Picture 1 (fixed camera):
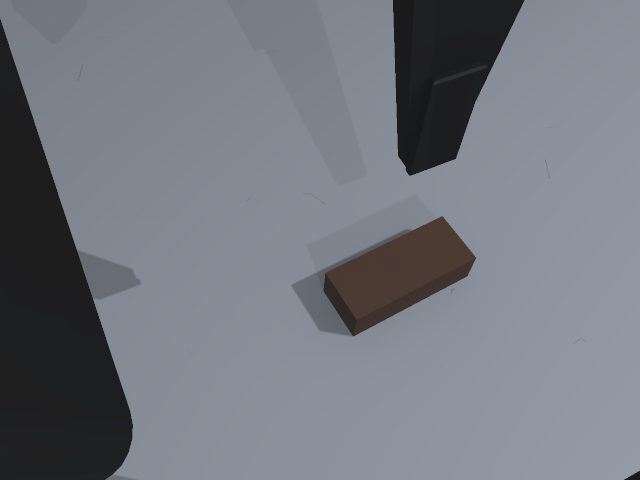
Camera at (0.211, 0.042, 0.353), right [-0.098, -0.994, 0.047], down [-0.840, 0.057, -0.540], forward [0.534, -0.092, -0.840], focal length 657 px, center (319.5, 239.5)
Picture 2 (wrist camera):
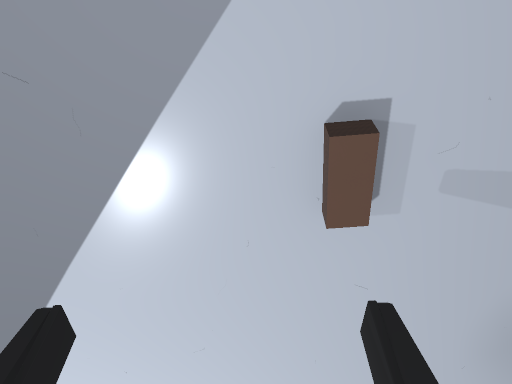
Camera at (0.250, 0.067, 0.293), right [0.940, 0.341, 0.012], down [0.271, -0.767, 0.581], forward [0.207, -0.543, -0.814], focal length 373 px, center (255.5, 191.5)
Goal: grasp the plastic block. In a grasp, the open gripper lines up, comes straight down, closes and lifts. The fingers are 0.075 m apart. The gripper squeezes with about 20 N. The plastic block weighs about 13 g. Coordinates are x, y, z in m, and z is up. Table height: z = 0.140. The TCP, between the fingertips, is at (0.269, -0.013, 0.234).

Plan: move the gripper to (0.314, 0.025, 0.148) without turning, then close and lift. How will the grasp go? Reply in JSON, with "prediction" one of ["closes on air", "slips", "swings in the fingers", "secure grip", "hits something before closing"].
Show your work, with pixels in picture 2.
Open fingertips: (271, 107) and (452, 105)
Their height above the table: 0.008 m
Way in: clear.
Between the pads: nothing. They close 0.003 m to the side of it.
Answer: {"prediction": "closes on air"}

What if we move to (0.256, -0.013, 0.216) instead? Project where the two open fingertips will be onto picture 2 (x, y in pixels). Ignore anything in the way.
(47, 258) and (307, 254)

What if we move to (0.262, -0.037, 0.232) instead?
(41, 355) and (297, 351)

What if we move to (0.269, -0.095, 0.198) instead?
(88, 357) and (253, 354)
